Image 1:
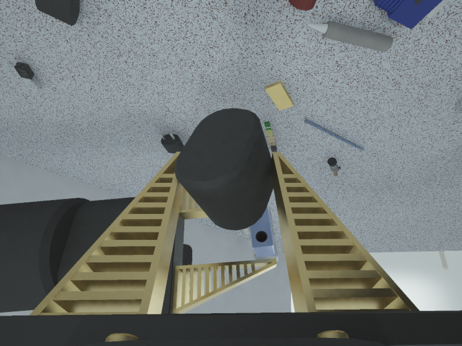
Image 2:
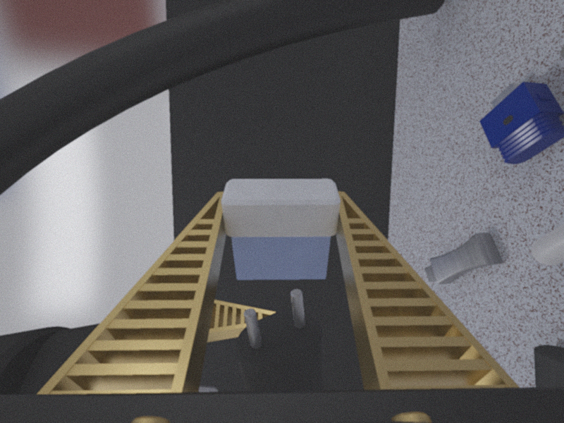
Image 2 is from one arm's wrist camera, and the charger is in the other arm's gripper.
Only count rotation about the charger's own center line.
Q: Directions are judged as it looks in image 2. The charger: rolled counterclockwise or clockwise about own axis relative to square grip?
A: Counterclockwise

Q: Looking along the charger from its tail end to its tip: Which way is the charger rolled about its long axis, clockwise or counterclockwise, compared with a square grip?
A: Clockwise

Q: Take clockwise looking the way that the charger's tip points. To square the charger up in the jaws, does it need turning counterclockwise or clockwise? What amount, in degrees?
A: Counterclockwise, 24°

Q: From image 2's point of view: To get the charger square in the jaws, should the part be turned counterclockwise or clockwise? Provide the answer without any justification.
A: Clockwise
